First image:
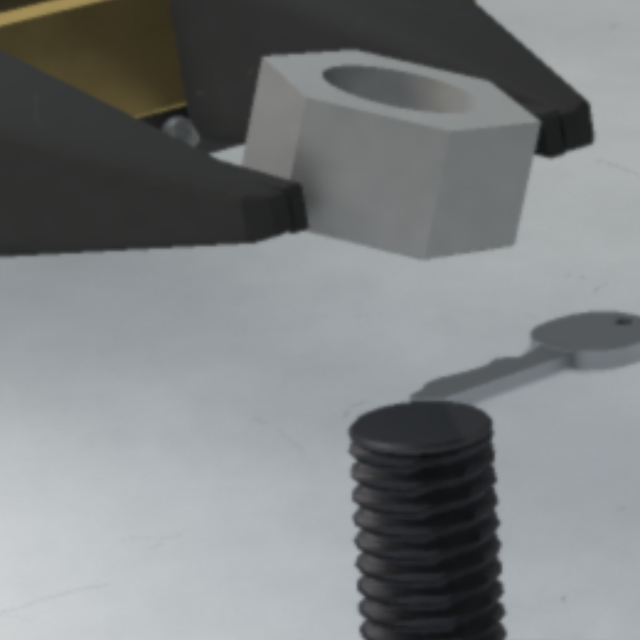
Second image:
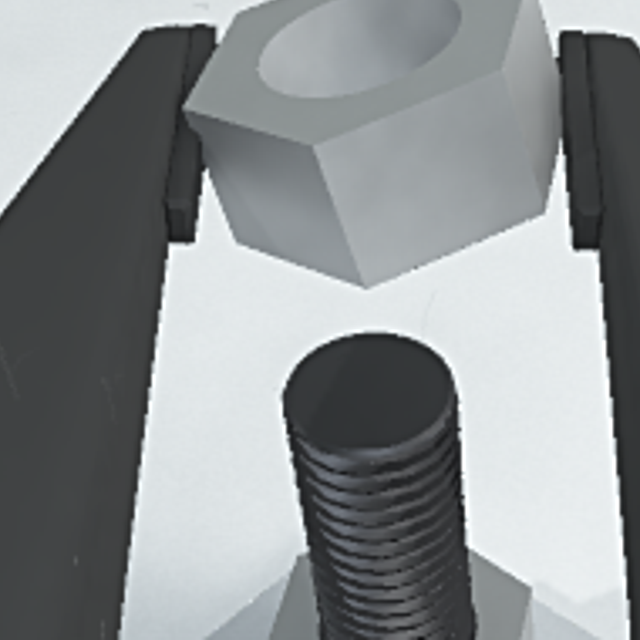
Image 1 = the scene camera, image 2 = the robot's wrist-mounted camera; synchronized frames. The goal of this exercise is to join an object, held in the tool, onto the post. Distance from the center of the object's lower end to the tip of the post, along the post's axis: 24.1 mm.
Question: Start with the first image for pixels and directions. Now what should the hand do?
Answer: Tilt the object's top 15 degrees to the left, pivoting on its leading end. Shift the object 3.3 mm to the right and 3.9 mm away from the viewer. Then guide it straight on.
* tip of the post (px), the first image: [420, 422]
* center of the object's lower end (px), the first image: [375, 214]
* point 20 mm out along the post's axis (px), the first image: [409, 240]
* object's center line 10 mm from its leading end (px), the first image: [394, 122]
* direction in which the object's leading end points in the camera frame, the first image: [-0.20, 0.96, 0.21]
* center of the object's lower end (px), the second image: [406, 178]
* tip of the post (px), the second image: [369, 389]
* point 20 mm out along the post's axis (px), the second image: [350, 231]
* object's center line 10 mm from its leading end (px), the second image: [372, 77]
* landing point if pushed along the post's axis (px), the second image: [422, 373]
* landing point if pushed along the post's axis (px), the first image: [389, 435]
